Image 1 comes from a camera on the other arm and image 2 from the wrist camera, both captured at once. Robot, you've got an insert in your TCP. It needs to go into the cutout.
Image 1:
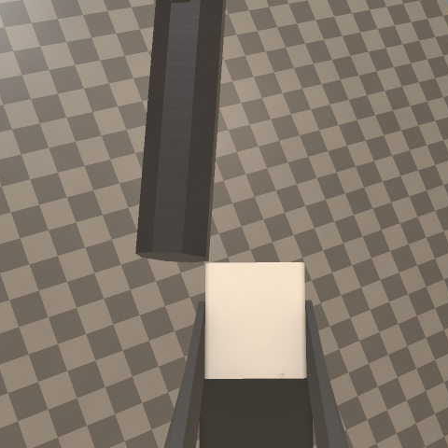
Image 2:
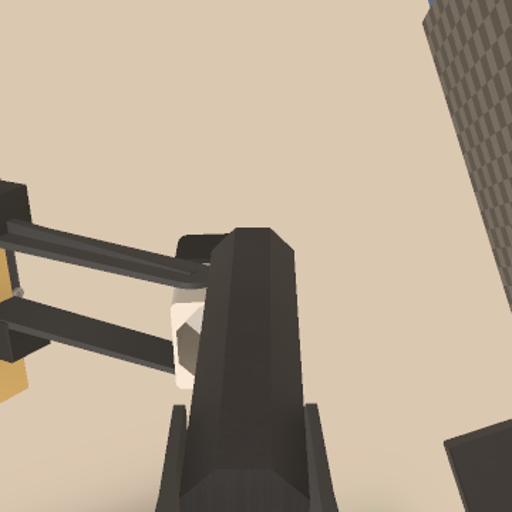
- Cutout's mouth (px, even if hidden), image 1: (254, 269)
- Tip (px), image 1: (172, 257)
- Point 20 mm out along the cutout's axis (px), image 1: (254, 208)
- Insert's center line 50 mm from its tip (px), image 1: (183, 114)
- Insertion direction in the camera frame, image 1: [0.01, 0.99, -0.13]
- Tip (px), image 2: (252, 266)
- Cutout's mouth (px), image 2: (220, 346)
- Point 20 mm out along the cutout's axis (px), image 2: (219, 375)
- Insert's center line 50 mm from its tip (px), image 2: (249, 353)
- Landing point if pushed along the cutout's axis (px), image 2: (252, 259)
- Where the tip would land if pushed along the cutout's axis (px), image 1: (172, 274)

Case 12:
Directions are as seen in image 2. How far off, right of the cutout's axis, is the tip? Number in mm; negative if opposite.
9

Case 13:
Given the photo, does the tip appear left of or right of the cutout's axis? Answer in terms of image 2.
Right

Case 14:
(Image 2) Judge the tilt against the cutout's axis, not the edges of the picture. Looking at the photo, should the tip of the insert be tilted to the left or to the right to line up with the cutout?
To the left.

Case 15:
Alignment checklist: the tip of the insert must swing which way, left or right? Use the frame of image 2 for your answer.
left

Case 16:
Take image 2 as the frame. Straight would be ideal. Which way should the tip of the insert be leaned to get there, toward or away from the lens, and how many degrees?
Away from the lens, 4°

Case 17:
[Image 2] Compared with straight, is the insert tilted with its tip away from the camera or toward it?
It's tilted with its tip toward the camera.

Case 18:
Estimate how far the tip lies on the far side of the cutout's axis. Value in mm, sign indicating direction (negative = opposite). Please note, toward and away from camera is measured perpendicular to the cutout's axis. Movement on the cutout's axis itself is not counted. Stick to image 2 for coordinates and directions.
-28

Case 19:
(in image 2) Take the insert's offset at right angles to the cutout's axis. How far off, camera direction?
28 mm too close to the camera.

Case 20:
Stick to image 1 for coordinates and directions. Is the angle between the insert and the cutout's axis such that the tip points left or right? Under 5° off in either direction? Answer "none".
none

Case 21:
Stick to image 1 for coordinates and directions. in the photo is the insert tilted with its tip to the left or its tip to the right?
left
